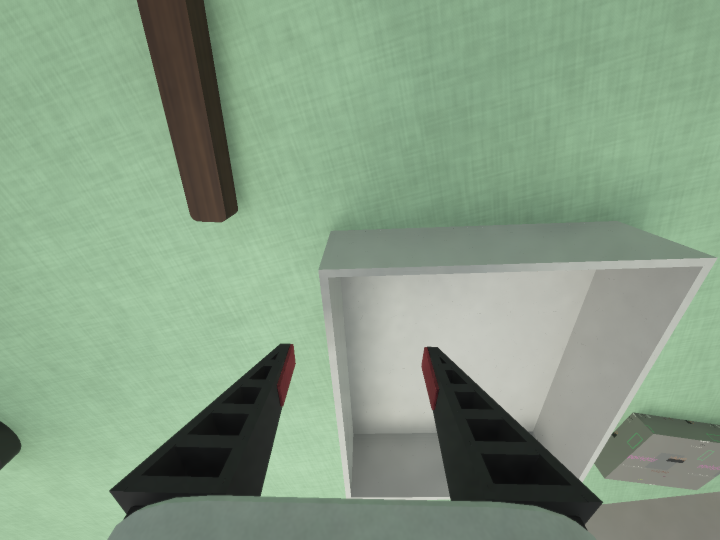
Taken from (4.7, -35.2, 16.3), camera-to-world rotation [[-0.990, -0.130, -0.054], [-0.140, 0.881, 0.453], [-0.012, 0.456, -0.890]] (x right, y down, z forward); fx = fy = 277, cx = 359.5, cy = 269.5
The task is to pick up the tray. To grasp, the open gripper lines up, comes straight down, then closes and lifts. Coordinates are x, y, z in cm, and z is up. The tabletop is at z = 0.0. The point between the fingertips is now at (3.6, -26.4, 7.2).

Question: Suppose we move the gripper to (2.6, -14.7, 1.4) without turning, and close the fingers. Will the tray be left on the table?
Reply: No

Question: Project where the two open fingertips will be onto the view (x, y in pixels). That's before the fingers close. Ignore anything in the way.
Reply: (317, 410) and (386, 411)

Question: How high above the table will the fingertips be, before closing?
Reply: 1.4 cm

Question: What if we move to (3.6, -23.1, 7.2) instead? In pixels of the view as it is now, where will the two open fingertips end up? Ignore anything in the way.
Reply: (292, 404) and (406, 406)

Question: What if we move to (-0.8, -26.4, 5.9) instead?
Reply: (392, 344) and (507, 347)

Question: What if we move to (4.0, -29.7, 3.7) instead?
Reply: (306, 252) and (419, 254)

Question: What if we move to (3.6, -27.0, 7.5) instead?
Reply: (293, 349) and (427, 352)
